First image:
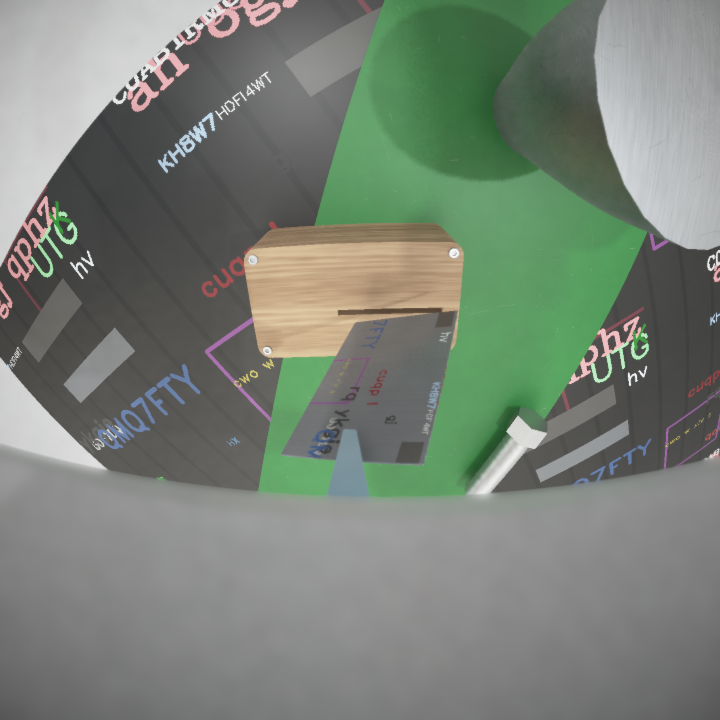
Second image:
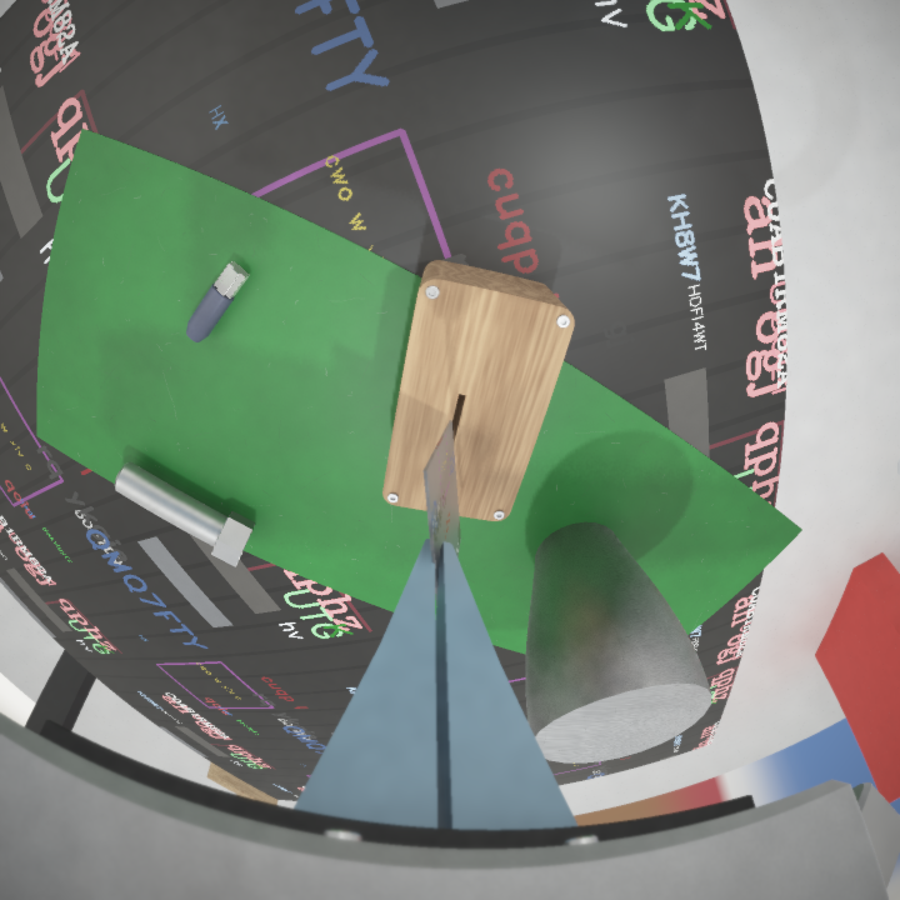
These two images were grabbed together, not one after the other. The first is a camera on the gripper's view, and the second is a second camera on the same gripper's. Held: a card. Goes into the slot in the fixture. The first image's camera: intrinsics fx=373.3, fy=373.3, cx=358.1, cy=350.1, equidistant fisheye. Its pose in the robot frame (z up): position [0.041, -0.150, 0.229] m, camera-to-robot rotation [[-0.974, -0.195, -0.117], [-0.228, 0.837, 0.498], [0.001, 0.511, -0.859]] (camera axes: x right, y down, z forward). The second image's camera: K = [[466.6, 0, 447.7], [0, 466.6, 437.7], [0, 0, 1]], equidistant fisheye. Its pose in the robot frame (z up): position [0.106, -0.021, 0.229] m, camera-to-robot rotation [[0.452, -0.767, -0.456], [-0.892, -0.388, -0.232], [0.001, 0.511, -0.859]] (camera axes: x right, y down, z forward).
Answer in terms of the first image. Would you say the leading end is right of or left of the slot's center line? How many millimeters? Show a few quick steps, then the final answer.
Leading end at (404, 317), slot at (390, 311)
Gap along the axis ≈ 15.5 mm
Pushed straight in, it lands at (401, 304)
Its miss has a component of 11.8 px right
Scale that way ≈ 1.88 px/mm
Offset = 11.8 / 1.88 = 6.3 mm
=> 6.3 mm right
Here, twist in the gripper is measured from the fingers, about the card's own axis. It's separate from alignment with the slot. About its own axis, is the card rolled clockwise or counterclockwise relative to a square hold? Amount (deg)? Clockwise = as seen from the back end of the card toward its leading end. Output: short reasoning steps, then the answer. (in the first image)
Across its leading end, its midline runs from (357, 322) to (455, 311)
Square in the fingers, that would run from (354, 308) to (455, 326)
So it's rolled about 19° counterclockwise
=> 19 deg counterclockwise
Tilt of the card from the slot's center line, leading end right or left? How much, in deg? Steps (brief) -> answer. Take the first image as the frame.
Leading end at (404, 317)
50 mm back along its center line: (375, 387)
If it were straight, that would be at (418, 374)
The difference has a component of 44.7 px left
At about 2.6 px/mm, that's 44.7 / 2.6 = 17.2 mm
Its back end leans asin(17.2 / 50) = 20° that way, so its leading end points right
=> 20 deg right
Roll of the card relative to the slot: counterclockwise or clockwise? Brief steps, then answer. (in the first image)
Across its leading end, its midline runs from (357, 322) to (455, 311)
Matched to the slot, that would run from (354, 310) to (455, 324)
So it's rolled about 17° counterclockwise
=> counterclockwise
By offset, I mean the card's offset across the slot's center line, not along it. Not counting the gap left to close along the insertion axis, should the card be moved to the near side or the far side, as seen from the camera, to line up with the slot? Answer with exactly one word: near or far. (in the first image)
far
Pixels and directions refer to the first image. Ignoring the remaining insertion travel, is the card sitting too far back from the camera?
No.
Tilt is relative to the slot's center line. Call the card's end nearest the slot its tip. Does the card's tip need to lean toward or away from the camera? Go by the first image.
It needs to lean away from the camera.
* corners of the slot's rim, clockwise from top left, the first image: (337, 310), (442, 307), (442, 313), (337, 315)
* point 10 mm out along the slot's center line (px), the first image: (392, 319)
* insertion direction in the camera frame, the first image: [0.00, -0.51, 0.86]
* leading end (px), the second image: (455, 480)
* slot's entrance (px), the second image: (449, 449)
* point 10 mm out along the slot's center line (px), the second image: (449, 462)
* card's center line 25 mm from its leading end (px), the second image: (451, 498)
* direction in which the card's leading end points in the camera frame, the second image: [0.08, -0.18, 0.98]
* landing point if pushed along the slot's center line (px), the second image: (455, 461)
